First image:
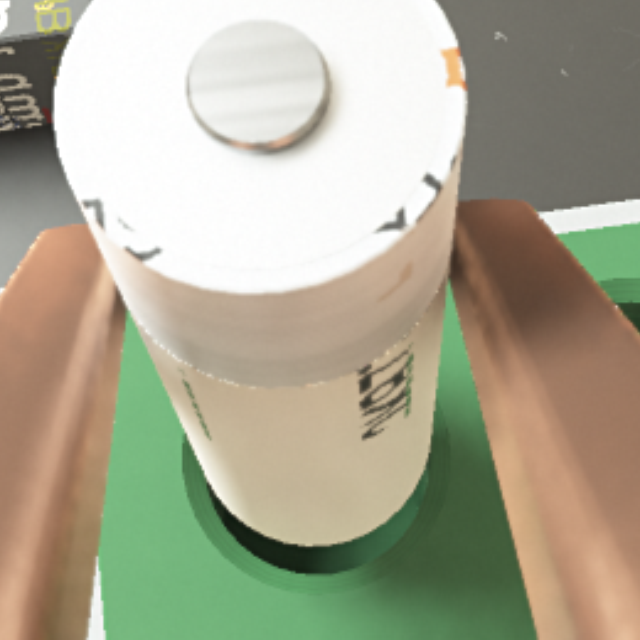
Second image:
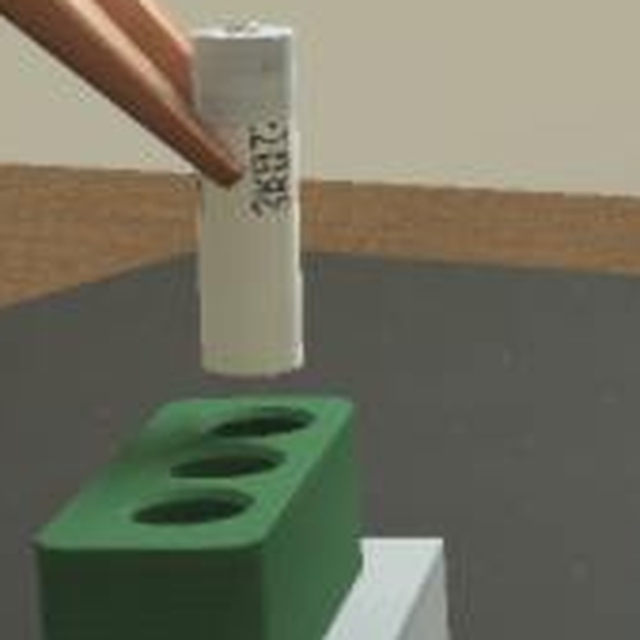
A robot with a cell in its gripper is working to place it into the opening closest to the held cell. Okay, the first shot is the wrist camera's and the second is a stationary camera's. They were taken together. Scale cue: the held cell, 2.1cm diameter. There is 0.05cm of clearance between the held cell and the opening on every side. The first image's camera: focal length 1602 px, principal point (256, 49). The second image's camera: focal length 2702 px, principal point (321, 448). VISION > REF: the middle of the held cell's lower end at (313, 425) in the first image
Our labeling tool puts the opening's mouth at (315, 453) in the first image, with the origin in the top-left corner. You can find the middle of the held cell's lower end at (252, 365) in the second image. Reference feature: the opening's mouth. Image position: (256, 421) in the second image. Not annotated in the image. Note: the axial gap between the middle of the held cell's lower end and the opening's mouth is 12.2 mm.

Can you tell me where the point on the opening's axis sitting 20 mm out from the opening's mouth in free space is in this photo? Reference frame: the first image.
(311, 407)

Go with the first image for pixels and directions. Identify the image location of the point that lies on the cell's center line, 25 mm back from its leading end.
(300, 345)

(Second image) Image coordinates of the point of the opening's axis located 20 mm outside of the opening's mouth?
(249, 329)

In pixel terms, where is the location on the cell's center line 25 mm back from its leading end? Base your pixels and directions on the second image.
(248, 248)

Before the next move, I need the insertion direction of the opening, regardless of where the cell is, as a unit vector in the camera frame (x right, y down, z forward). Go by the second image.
[0.06, 0.97, 0.25]

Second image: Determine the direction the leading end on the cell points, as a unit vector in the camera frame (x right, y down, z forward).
[0.02, 0.97, 0.24]

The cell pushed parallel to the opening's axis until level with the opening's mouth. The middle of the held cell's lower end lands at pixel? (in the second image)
(256, 421)

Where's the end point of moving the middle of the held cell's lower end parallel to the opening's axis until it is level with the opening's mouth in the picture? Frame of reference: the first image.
(315, 452)

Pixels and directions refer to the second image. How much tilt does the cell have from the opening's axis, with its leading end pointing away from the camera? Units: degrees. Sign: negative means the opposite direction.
-0.5

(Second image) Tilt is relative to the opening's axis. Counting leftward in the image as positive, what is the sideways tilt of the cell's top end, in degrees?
-2.1°

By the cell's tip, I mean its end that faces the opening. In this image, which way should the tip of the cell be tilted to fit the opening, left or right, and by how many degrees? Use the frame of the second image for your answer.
Right, 2.1 degrees
